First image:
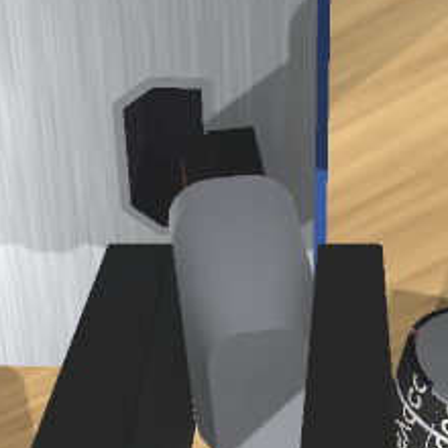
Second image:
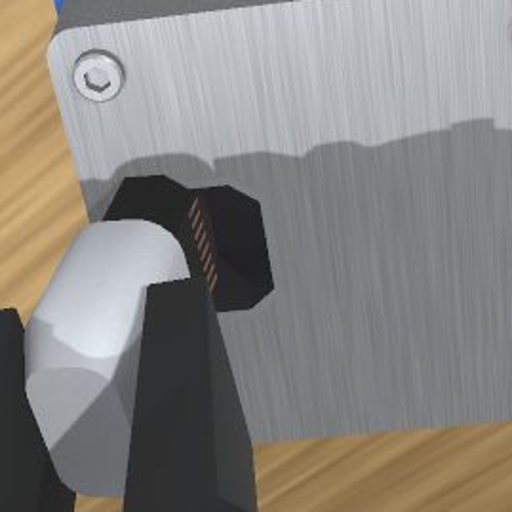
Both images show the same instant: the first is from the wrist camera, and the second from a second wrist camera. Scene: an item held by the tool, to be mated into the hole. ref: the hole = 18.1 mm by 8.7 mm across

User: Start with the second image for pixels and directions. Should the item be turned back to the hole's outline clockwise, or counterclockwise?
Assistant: clockwise

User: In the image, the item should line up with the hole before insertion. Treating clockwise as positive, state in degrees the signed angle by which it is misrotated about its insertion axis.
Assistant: -3°

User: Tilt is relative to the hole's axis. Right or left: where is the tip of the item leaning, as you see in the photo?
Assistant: right

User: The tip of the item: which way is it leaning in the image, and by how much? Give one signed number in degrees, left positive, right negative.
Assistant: -9°

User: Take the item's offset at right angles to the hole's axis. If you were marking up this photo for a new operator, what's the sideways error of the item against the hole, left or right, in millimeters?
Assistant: Left, 7.1 mm

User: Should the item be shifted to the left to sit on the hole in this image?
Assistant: No

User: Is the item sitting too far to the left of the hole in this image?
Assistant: Yes

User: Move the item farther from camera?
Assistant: Yes

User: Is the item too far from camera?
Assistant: No

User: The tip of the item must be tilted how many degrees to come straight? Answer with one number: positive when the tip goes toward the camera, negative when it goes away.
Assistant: -3°

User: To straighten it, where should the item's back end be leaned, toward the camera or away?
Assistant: It should be leaned toward the camera.
